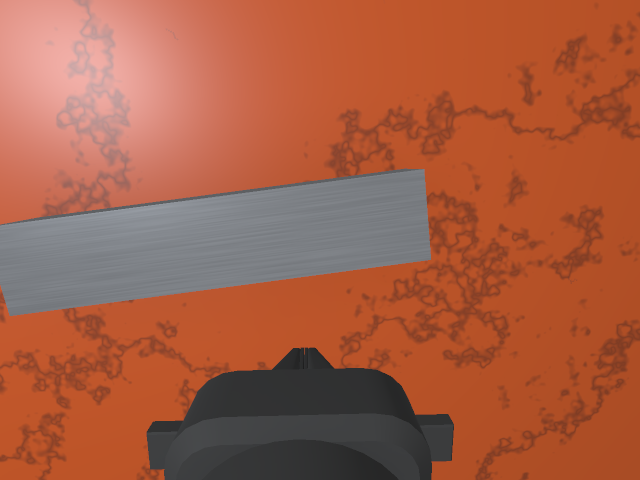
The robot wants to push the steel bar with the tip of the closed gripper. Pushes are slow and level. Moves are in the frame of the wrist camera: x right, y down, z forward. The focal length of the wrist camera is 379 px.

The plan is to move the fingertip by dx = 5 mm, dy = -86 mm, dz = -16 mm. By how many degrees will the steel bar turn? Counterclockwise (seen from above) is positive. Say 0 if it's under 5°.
32

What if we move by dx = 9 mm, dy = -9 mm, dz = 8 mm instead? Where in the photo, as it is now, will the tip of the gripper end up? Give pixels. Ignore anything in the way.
(323, 335)

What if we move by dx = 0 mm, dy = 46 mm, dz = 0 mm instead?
(304, 462)

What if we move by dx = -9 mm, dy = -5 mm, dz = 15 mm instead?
(287, 337)

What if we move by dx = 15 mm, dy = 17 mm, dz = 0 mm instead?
(338, 397)

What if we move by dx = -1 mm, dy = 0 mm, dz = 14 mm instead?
(304, 349)

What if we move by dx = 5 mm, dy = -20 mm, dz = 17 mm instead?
(317, 307)
